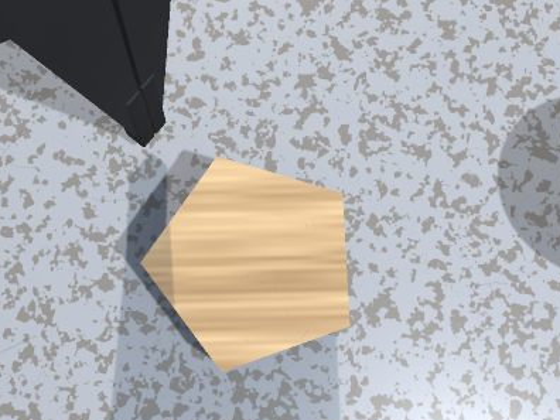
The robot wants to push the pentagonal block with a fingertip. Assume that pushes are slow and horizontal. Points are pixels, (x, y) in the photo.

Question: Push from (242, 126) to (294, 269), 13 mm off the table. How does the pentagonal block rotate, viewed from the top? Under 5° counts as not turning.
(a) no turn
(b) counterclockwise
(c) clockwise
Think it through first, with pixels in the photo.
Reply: In the photo, it goes mostly down.
The center of mass is at (251, 263).
The push's line passes right of the center of mass.
Pushing down, right of the center of mass, turns it clockwise.
Answer: c
